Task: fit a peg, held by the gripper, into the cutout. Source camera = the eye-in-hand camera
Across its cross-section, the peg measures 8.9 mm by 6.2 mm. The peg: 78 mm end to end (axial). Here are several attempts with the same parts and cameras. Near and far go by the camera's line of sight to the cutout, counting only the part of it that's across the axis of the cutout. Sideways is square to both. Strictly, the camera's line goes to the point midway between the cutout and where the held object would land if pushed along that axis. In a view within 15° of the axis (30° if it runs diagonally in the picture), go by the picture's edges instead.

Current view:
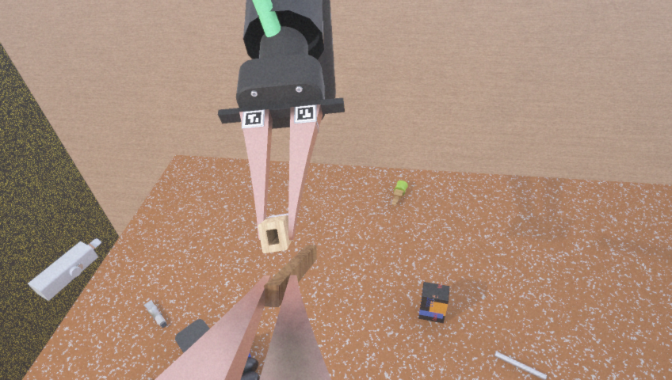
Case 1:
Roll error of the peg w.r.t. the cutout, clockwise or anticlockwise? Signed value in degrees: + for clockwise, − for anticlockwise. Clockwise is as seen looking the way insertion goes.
8

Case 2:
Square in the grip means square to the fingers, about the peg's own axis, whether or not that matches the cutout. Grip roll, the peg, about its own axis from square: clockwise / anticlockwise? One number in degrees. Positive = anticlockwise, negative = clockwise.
0

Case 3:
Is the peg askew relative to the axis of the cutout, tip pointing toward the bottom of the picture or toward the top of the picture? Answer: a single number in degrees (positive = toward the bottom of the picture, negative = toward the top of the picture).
-1

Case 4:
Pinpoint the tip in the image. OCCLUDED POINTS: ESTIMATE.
(311, 252)

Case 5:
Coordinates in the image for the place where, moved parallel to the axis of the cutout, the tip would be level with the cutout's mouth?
(312, 247)

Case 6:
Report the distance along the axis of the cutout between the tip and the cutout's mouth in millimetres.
Can't tell exactly from nearly end-on: roughly 0 to 26 mm. A look from the side would settle it.

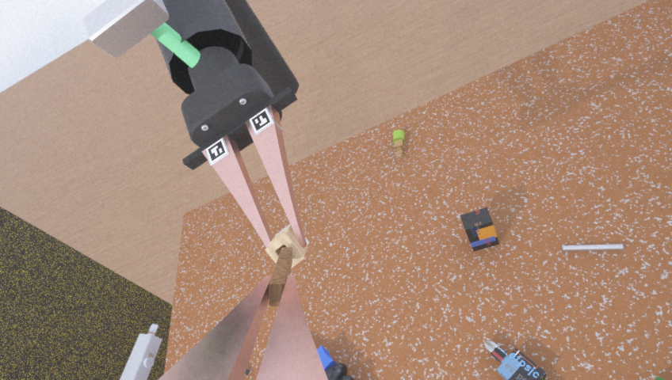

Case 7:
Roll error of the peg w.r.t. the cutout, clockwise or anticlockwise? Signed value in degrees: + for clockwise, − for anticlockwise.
36

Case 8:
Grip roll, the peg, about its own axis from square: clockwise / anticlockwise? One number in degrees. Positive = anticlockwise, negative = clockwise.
0

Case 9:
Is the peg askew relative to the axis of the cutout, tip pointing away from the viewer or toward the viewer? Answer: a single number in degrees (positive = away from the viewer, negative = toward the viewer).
5

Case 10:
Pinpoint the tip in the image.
(286, 255)

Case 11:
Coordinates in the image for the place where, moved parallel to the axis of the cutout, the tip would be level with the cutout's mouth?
(287, 253)

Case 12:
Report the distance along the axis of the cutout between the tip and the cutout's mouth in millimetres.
3.3 mm

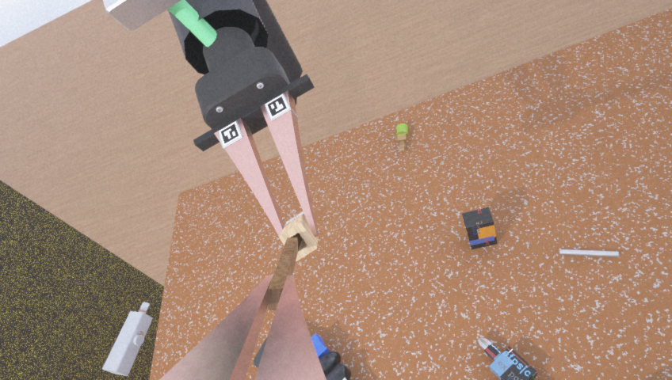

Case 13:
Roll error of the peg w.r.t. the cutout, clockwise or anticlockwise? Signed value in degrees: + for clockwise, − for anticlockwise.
32

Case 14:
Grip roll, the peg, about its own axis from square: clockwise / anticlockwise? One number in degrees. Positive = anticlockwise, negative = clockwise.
0

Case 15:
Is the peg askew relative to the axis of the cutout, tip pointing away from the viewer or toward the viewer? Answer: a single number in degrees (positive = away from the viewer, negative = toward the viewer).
0

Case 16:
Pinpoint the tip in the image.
(292, 245)

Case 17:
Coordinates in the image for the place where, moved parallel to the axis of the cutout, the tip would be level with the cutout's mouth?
(293, 243)

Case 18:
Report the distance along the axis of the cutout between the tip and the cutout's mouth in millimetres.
4.0 mm

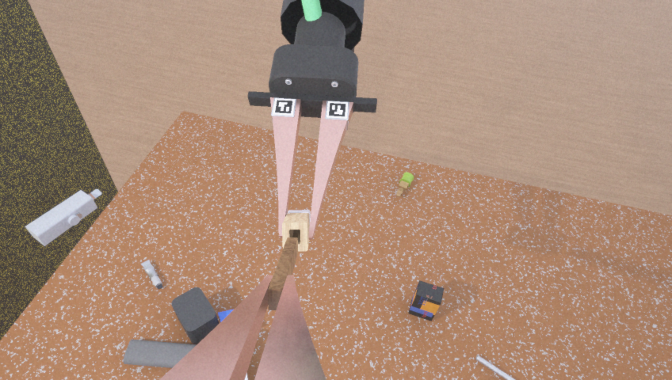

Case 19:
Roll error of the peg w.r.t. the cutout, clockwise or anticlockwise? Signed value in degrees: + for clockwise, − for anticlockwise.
0

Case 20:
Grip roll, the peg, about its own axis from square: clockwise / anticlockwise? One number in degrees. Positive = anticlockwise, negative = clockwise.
0

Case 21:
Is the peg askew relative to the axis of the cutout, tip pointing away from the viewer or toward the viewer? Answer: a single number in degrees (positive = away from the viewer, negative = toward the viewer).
0

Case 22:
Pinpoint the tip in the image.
(292, 245)

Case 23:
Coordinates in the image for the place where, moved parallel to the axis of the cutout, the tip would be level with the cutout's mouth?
(294, 237)

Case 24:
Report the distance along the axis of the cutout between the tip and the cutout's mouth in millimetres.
17.4 mm

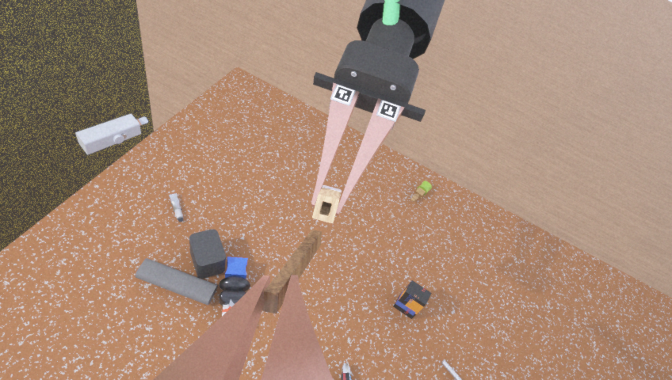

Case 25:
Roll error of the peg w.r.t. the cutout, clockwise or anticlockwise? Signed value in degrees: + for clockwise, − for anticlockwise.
-9

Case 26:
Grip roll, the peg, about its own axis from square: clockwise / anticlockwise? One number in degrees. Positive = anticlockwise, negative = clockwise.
-6

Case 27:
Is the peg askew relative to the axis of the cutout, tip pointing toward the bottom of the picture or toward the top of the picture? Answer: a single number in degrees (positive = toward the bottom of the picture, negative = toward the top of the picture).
-3

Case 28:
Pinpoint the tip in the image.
(315, 237)

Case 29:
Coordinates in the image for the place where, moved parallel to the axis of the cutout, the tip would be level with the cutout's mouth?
(324, 213)

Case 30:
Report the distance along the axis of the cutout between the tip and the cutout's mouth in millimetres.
Can't tell exactly from nearly end-on: roughly 41 to 72 mm. A look from the side would settle it.

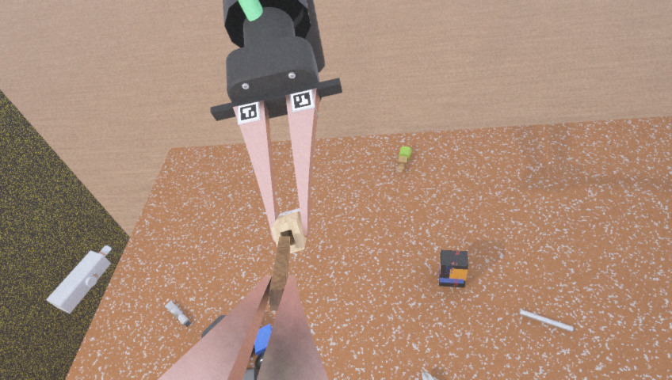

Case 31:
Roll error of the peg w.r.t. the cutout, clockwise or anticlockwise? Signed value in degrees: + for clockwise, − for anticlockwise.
16

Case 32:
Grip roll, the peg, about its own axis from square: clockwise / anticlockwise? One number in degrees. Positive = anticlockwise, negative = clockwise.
0

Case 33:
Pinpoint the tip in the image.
(284, 243)

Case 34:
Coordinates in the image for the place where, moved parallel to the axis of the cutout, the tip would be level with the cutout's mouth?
(285, 240)

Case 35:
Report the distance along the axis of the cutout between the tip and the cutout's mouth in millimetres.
6.8 mm

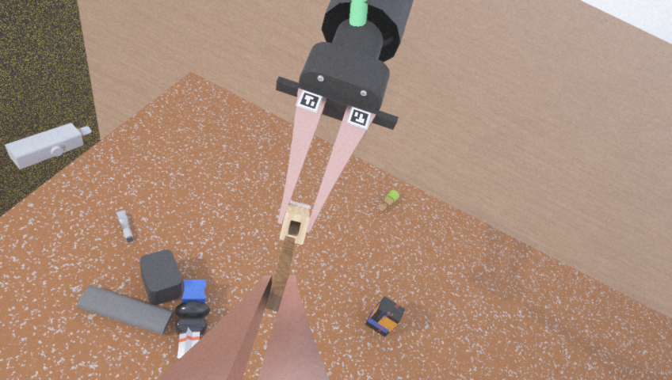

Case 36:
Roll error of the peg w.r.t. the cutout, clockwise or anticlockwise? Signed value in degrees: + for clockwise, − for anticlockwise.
3

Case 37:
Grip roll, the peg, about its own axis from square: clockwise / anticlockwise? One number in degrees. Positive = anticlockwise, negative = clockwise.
-18

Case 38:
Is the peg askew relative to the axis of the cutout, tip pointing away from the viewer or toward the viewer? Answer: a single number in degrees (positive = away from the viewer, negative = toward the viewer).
0

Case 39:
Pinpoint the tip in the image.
(288, 244)

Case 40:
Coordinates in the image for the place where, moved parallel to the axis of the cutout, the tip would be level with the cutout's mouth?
(290, 233)

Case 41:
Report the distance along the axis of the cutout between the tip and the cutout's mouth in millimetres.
Can't tell exactly from nearly end-on: roughly 7 to 35 mm. A look from the side would settle it.

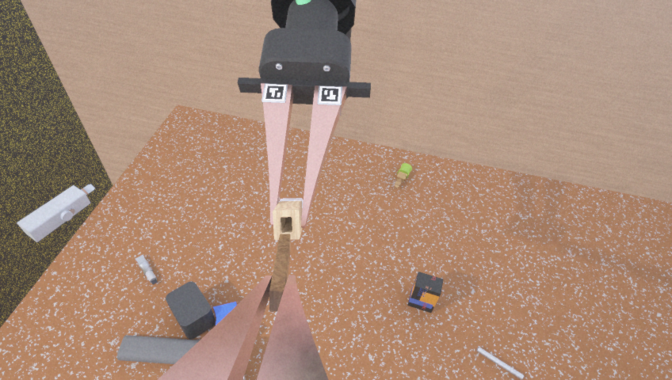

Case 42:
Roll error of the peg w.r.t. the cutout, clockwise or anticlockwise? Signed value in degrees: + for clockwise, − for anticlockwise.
2

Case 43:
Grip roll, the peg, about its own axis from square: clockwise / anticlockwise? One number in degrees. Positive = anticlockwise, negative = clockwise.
-1

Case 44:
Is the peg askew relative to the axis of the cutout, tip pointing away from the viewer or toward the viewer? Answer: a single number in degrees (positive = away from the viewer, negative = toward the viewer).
0

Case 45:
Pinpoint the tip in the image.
(285, 241)

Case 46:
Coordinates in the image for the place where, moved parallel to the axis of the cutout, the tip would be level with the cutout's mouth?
(286, 236)

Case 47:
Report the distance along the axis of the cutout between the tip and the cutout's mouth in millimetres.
Can't tell exactly from nearly end-on: roughly 0 to 20 mm. A look from the side would settle it.
